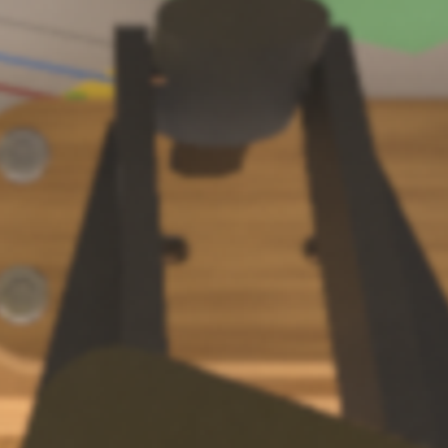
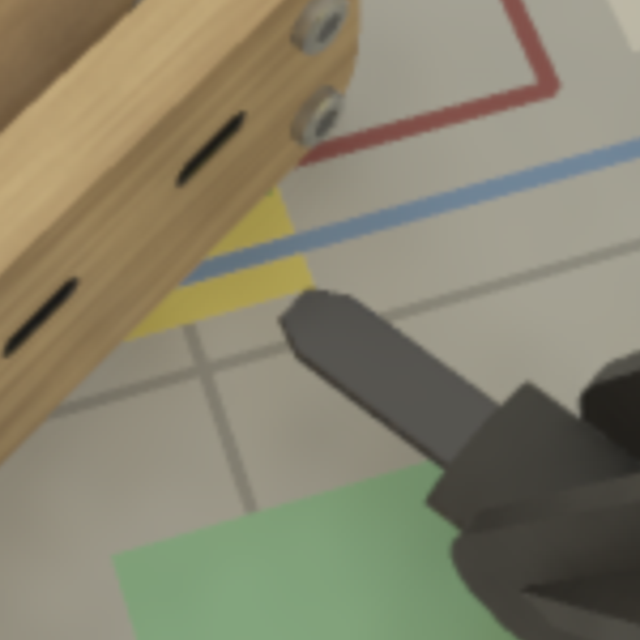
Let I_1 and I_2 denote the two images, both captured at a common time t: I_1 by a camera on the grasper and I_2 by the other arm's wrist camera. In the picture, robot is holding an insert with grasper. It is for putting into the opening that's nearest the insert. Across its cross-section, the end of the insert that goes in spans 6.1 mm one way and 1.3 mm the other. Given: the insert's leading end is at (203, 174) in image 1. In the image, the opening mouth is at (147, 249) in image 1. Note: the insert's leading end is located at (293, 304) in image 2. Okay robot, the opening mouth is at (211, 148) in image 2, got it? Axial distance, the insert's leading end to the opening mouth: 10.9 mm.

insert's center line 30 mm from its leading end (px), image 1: (234, 51)
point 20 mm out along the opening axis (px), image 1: (158, 187)
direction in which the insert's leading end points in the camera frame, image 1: [0.00, 0.46, 0.89]
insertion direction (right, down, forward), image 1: [0.00, 0.46, 0.89]
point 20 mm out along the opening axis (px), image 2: (440, 314)
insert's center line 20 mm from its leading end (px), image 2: (529, 480)
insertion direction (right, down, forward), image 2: [-0.76, -0.54, 0.35]
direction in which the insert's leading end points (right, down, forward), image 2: [-0.76, -0.54, 0.35]
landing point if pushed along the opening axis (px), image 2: (172, 214)
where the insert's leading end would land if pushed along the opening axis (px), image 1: (194, 208)
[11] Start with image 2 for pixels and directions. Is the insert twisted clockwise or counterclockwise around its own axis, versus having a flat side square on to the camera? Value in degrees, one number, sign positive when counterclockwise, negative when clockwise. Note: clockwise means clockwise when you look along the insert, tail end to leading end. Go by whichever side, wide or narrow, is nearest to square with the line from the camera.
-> -23
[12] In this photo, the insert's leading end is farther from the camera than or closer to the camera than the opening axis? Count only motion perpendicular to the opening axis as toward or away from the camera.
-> farther
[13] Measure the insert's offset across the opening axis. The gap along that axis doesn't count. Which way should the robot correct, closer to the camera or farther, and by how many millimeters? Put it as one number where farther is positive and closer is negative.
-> -1.6 mm
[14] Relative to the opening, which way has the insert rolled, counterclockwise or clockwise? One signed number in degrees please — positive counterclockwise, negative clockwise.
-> 0
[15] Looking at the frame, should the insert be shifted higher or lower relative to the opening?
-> Higher
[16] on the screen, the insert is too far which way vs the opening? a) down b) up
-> a
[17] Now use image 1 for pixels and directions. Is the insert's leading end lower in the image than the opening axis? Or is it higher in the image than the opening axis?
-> higher
